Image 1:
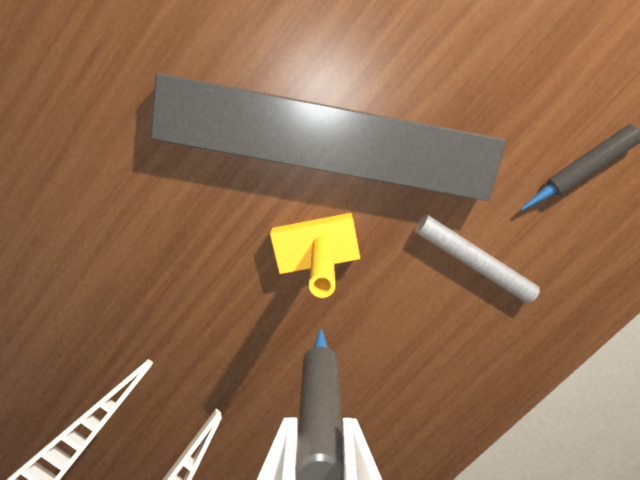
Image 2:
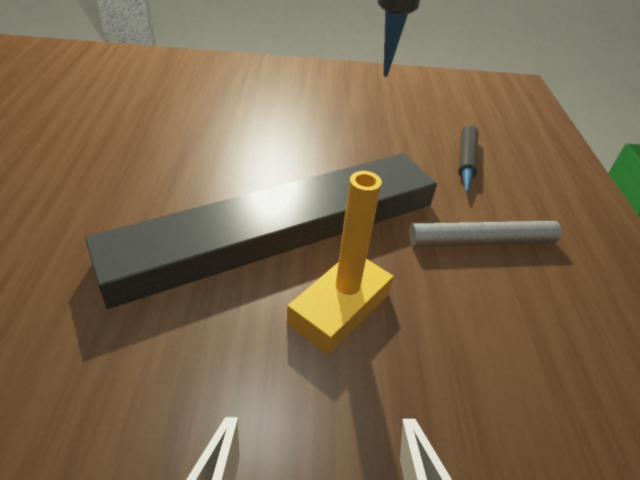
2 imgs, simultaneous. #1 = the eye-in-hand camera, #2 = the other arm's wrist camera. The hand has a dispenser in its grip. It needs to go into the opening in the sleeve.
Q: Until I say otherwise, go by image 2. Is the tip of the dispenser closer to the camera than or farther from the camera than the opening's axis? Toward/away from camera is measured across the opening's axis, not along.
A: closer
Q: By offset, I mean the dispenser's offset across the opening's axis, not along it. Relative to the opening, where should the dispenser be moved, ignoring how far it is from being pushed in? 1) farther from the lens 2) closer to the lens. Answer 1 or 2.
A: 1
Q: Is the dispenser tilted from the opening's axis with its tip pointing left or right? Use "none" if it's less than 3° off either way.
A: none
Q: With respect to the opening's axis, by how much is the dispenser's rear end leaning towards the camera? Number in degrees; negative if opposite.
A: 0
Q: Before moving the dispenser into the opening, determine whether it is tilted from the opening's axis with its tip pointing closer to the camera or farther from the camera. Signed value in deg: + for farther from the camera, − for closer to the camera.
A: 0
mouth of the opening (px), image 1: [322, 285]
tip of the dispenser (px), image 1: [320, 331]
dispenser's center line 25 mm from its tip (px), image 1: [320, 368]
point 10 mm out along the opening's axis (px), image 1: [322, 294]
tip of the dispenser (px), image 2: [385, 75]
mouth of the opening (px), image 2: [365, 180]
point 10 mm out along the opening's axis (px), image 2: [369, 157]
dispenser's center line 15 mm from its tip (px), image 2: [394, 26]
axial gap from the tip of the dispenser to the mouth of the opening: 41.4 mm
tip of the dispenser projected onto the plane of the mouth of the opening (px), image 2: [367, 182]
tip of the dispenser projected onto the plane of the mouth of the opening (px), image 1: [321, 288]
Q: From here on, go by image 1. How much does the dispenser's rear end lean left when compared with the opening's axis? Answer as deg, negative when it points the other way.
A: 0
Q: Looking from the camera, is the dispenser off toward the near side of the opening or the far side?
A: Far side
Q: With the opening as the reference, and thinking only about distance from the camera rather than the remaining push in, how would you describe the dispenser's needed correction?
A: Closer to the camera
